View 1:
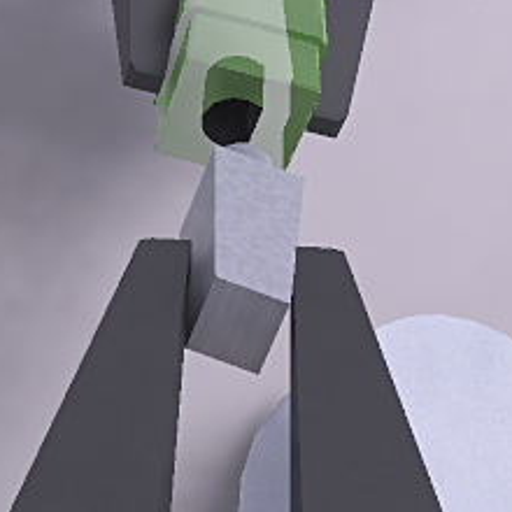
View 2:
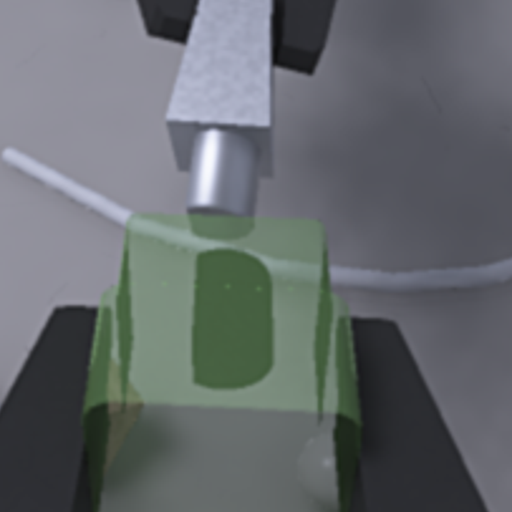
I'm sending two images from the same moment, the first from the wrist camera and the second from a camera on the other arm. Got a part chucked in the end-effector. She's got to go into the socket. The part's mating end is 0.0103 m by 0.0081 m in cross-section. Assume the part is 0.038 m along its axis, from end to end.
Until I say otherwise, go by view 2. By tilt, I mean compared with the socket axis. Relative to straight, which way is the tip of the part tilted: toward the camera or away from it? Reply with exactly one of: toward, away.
away
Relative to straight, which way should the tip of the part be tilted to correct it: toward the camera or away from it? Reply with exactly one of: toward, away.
toward
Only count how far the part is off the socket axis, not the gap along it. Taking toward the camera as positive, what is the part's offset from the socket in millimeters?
-1 mm
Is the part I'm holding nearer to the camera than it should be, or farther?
It's farther than it should be.
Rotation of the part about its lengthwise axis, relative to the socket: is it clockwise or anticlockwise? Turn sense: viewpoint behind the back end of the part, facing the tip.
Clockwise
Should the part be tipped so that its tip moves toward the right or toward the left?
Its tip should move toward the right.
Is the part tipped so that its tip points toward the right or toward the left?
Its tip points toward the left.
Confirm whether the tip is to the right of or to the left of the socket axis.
Left
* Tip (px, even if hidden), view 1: [242, 174]
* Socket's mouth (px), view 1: [235, 124]
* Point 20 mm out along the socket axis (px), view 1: [229, 225]
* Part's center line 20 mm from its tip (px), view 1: [240, 241]
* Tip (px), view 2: [212, 224]
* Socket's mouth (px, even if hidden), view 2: [224, 281]
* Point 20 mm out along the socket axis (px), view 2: [227, 161]
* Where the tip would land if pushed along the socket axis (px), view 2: [209, 285]
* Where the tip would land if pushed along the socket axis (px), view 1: [244, 129]
